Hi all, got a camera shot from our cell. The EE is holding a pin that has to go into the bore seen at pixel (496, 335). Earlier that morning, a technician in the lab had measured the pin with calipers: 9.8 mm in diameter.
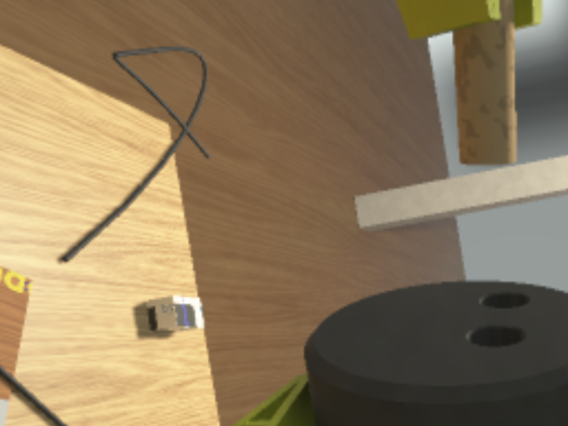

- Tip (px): (487, 161)
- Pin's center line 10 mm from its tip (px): (485, 98)
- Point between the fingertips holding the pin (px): (477, 31)
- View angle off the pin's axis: 82.3 degrees
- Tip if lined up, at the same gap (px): (491, 165)
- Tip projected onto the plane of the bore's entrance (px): (493, 321)
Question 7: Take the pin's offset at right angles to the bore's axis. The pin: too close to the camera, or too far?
Too far
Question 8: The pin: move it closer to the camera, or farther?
Closer
